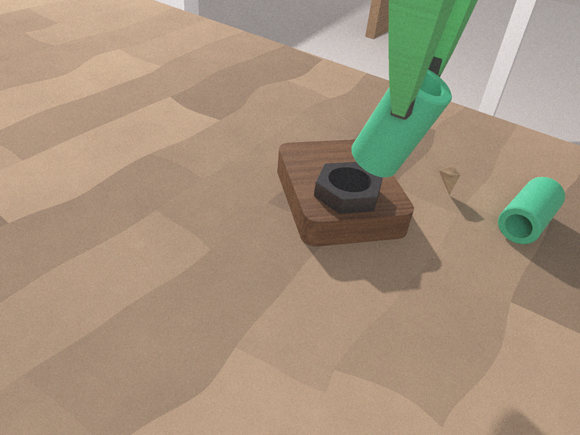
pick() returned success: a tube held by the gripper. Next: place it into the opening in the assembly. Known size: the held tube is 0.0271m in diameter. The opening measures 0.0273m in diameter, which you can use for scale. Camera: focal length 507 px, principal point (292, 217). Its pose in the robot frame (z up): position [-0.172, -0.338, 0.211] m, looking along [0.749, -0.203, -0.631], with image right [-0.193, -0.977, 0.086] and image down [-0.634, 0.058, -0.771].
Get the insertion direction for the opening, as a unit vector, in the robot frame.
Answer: [0.00, 0.00, -1.00]
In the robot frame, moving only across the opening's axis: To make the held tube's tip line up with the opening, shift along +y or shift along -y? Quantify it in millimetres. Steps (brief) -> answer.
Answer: Move right ≈ -11.4 mm, along [-0.40, -0.92, 0.00]
Move farther from the camera ≈ 36.0 mm, along [0.92, -0.40, 0.00]
y: -11.4 × -0.92 + 36.0 × -0.4 = -3.9 mm
So: -y, 3.9 mm
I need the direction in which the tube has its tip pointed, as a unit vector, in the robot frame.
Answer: [0.22, 0.25, -0.94]
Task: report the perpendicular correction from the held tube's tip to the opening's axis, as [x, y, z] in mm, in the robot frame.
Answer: [37.6, -3.9, 0.0]
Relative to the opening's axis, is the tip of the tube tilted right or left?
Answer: left
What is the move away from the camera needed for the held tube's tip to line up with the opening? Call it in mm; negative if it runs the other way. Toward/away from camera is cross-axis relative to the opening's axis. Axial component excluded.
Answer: +36.0
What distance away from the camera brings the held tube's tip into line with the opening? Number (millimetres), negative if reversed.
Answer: +36.0
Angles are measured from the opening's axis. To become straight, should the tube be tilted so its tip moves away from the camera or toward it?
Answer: It should be tilted so its tip moves toward the camera.
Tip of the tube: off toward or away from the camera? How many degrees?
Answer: Away, 7°
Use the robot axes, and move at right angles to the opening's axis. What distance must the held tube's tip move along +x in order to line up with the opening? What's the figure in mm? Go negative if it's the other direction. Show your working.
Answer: Move right ≈ -11.4 mm, along [-0.40, -0.92, 0.00]
Move farther from the camera ≈ 36.0 mm, along [0.92, -0.40, 0.00]
x: -11.4 × -0.4 + 36.0 × 0.92 = 37.7 mm
So: +37.7
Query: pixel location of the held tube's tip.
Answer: (374, 157)
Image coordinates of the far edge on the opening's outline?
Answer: (352, 167)
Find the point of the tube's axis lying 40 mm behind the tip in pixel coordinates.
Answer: (415, 99)
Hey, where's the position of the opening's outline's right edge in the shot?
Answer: (371, 183)
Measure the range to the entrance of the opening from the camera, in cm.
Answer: 32.3 cm
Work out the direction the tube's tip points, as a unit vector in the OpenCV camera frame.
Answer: [-0.36, 0.60, 0.71]
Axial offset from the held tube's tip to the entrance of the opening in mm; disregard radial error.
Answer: 40.4 mm
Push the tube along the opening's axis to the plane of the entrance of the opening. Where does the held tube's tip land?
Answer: (361, 217)
